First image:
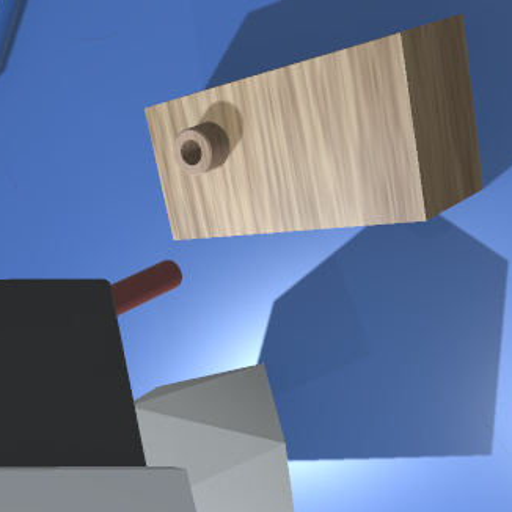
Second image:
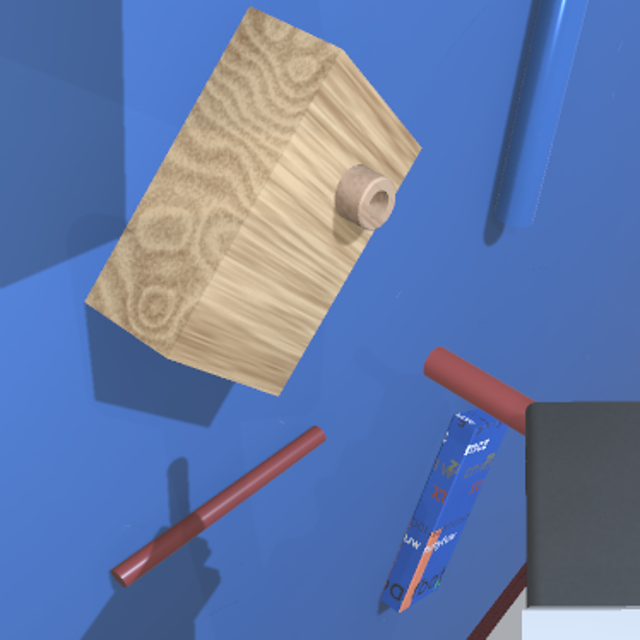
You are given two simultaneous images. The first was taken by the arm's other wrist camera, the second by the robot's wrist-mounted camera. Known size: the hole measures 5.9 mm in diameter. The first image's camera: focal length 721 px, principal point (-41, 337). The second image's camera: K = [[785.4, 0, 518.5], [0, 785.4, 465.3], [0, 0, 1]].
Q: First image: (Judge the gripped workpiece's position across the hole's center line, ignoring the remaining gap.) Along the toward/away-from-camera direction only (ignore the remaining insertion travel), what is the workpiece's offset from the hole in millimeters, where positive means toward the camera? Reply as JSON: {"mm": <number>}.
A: {"mm": 17.0}
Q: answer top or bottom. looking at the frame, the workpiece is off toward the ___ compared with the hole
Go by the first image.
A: bottom
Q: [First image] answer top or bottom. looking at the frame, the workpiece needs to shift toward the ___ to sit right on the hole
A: top
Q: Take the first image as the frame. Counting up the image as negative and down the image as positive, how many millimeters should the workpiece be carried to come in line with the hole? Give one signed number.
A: -21.4 mm
